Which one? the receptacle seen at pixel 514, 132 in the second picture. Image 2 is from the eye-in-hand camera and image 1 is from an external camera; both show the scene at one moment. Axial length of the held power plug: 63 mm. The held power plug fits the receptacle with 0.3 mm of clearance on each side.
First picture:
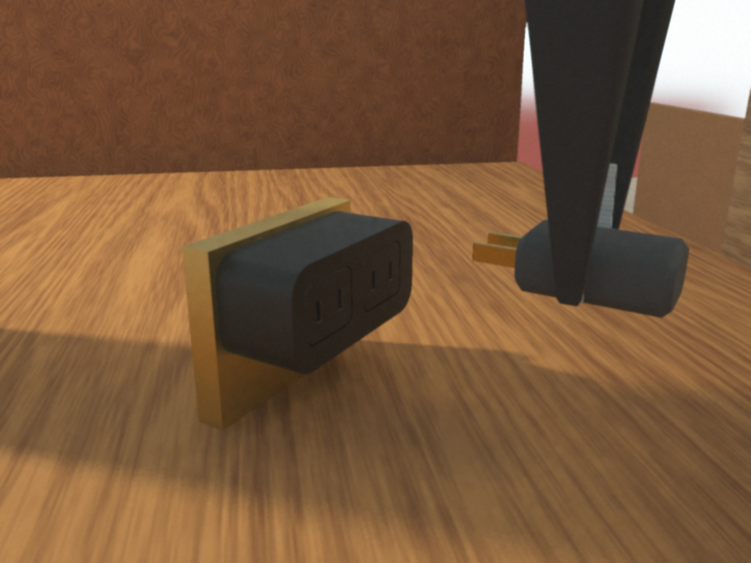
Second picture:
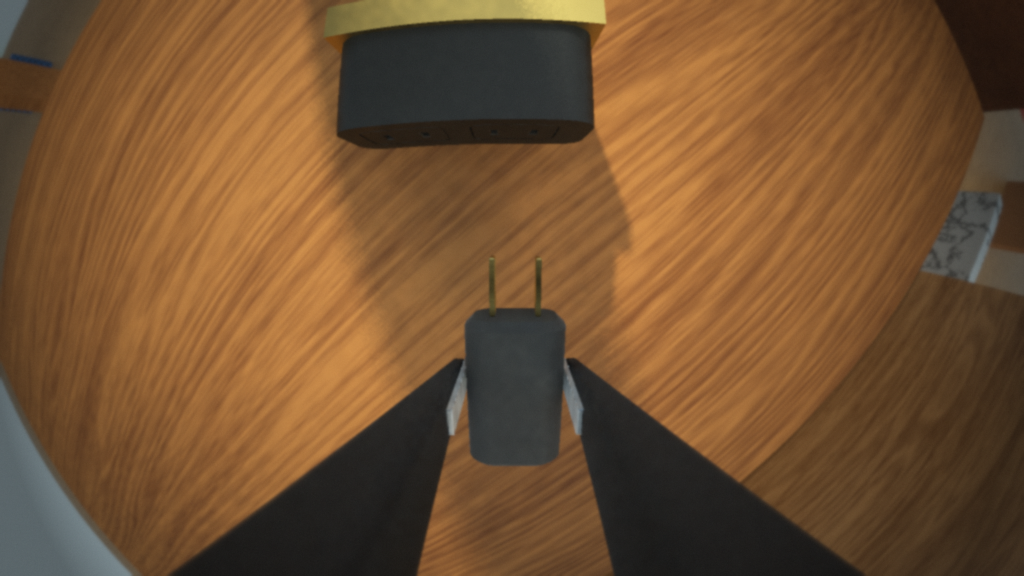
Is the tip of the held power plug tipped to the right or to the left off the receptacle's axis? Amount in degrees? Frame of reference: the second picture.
0°
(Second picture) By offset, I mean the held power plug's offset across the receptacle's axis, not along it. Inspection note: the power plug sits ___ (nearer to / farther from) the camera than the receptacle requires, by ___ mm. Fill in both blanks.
Nearer to, 18 mm
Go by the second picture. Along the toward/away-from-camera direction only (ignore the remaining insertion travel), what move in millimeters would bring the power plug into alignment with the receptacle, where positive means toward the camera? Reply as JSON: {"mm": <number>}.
{"mm": -18}
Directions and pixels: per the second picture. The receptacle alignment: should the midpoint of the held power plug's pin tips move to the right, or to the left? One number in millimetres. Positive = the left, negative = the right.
0
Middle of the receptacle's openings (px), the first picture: (382, 275)
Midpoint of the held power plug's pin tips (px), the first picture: (480, 245)
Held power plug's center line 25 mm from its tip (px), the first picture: (553, 257)
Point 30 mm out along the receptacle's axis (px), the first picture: (456, 289)
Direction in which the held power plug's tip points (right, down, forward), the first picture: [-0.86, -0.18, 0.48]
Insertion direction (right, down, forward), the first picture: [-0.86, -0.17, 0.48]
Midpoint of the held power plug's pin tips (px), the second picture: (515, 256)
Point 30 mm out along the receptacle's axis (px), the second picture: (514, 224)
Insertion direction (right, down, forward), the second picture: [-0.01, -0.98, -0.18]
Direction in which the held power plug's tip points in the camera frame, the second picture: [0.00, -0.98, -0.19]
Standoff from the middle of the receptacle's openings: 38 mm
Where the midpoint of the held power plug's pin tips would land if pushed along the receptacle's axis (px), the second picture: (514, 118)
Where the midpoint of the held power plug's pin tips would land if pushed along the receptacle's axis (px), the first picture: (382, 230)
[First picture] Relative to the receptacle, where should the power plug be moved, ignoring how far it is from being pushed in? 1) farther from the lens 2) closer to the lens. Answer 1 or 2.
1
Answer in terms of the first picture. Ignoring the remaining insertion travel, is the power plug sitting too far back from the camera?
No.
